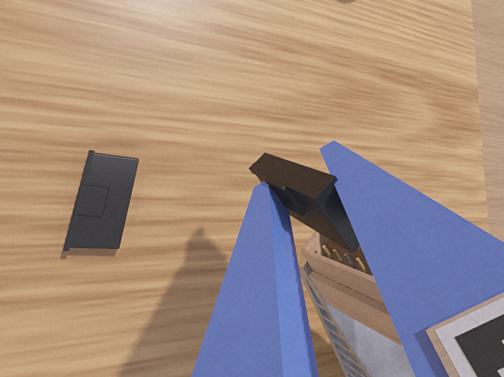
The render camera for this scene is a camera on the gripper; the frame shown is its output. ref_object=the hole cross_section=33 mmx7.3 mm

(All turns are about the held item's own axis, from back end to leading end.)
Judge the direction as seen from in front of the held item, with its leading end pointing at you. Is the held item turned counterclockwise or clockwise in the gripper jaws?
clockwise
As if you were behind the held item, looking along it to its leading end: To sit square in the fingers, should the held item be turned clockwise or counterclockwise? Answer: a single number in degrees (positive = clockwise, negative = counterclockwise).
31
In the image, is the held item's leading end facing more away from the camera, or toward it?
away
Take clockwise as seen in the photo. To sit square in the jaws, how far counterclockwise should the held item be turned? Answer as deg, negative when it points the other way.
-31
